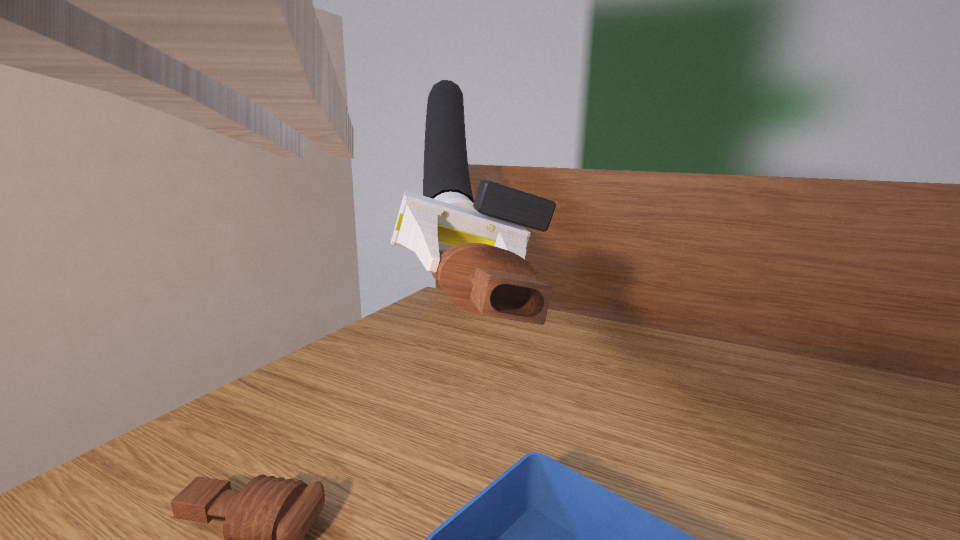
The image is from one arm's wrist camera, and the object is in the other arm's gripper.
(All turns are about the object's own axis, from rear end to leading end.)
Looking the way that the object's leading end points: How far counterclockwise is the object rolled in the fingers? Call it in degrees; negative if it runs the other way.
-5

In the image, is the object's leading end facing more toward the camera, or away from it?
toward

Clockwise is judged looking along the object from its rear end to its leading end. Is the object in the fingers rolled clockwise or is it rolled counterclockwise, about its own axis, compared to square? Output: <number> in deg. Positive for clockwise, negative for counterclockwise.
+5

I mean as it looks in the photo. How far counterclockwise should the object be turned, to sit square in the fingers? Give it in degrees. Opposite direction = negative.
-5

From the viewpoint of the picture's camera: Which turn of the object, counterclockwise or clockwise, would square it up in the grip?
clockwise
